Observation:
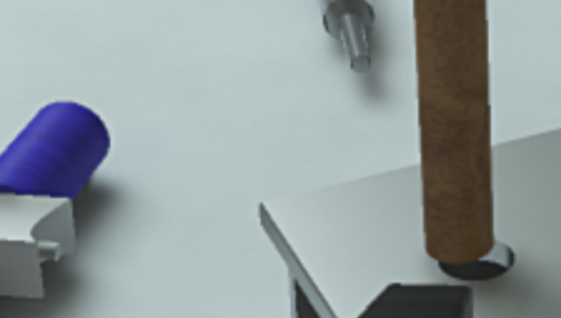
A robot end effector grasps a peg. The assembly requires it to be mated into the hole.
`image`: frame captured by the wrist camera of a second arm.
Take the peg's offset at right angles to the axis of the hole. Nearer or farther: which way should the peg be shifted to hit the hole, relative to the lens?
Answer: Nearer
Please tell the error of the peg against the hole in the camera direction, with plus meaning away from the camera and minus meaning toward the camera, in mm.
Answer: +3.3 mm
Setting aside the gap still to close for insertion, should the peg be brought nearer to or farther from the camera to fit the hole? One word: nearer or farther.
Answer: nearer
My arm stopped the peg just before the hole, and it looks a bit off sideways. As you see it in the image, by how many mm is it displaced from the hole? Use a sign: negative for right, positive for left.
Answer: +2.6 mm
